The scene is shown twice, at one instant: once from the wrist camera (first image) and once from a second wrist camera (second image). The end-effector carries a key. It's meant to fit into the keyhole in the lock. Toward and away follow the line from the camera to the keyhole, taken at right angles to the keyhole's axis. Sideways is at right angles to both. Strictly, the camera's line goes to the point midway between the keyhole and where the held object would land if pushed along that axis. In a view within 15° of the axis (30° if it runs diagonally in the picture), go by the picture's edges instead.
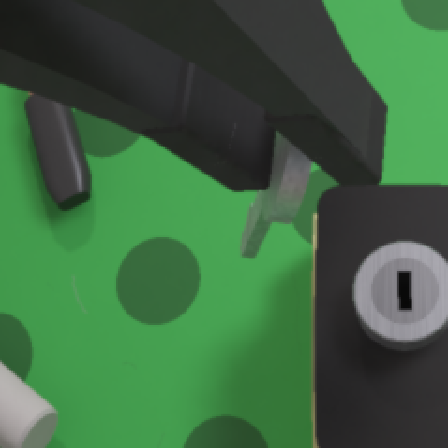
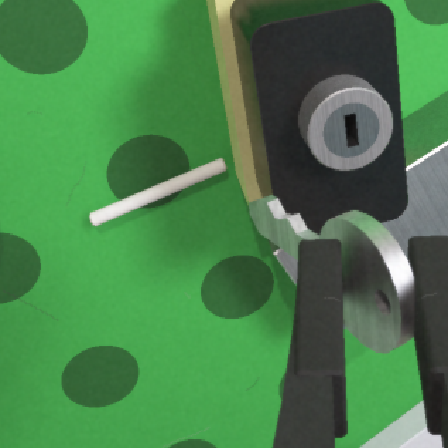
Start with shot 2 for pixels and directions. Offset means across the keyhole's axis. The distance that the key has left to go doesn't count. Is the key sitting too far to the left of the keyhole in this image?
Yes
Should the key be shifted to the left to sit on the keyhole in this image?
No
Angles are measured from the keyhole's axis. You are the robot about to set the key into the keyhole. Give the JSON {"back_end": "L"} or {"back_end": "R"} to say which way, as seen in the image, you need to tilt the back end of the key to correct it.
{"back_end": "L"}
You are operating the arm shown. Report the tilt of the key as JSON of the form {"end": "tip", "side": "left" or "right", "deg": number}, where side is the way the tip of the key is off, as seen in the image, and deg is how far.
{"end": "tip", "side": "left", "deg": 19}
